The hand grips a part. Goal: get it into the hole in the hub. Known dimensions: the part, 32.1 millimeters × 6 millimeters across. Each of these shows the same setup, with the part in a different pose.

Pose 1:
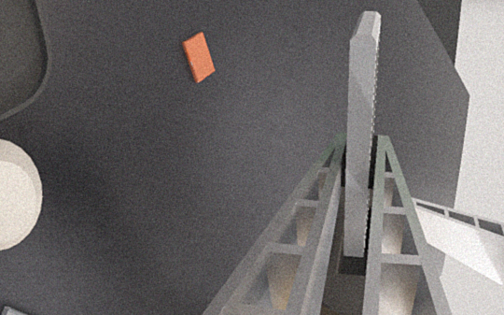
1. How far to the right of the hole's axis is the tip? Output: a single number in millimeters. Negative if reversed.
0
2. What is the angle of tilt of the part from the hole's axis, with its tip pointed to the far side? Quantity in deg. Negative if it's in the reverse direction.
0
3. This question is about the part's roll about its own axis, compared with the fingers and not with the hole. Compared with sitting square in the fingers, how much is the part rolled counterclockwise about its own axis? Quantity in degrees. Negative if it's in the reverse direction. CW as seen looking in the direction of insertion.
0

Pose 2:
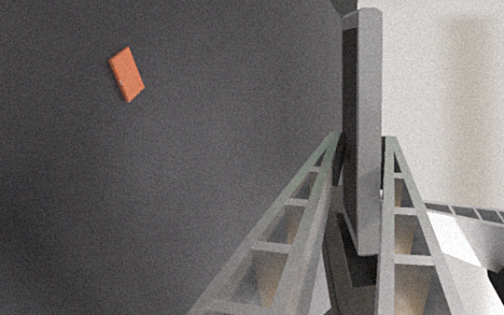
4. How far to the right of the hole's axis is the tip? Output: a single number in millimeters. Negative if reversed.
0
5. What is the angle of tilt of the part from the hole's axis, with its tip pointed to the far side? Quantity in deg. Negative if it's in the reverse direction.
-15
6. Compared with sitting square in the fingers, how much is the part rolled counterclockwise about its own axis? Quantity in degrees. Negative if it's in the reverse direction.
14

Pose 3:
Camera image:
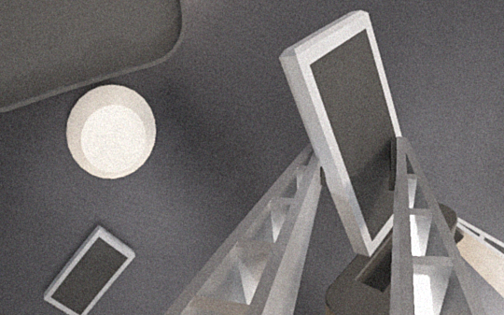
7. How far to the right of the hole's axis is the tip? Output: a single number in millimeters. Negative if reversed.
-3
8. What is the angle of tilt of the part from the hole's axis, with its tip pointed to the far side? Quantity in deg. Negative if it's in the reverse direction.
3
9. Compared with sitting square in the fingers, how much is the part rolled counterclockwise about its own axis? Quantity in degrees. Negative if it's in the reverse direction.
-29

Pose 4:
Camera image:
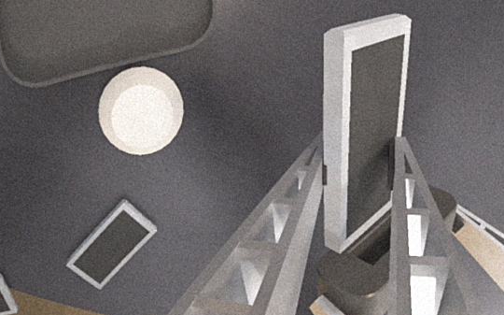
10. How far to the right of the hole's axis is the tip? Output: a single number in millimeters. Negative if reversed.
-10
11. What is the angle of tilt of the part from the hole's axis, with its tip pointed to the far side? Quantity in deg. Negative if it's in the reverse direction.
-1
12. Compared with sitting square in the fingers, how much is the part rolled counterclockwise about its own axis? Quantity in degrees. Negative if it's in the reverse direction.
-31

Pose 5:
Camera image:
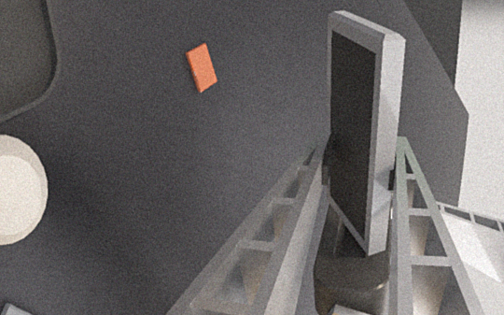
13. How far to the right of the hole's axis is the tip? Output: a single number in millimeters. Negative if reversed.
0
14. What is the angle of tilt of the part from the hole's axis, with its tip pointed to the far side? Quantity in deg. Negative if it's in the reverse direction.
3
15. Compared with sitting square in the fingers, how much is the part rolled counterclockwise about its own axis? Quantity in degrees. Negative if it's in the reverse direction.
32

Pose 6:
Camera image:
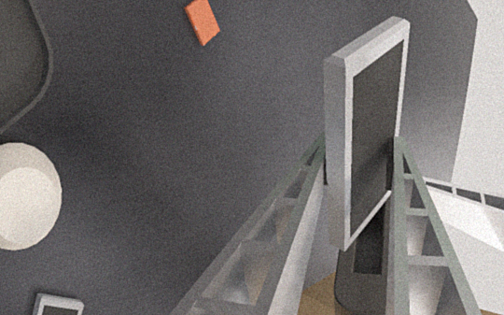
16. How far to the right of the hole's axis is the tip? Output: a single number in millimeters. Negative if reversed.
-3
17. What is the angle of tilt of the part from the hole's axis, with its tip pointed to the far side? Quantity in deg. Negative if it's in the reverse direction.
-2
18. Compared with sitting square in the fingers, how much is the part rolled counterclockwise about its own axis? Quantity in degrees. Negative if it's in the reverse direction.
-27

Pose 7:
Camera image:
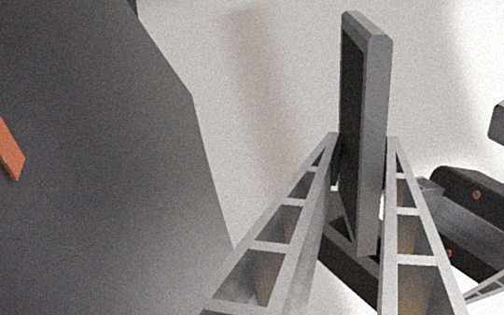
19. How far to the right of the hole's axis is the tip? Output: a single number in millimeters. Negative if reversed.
-5
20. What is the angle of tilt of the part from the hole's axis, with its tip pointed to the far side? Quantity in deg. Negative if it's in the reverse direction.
0
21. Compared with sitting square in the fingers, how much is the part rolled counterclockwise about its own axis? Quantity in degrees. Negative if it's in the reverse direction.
18

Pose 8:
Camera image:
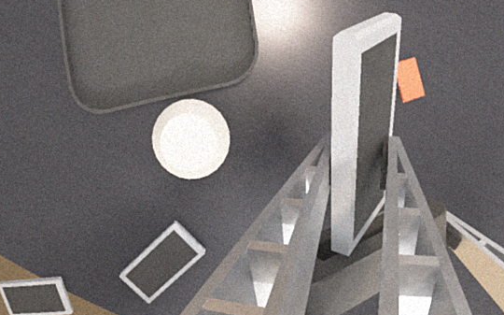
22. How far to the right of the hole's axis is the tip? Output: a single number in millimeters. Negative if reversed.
1
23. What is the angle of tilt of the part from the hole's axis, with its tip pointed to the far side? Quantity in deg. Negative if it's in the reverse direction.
10
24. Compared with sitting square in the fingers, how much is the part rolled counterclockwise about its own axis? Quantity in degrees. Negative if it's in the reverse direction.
-19
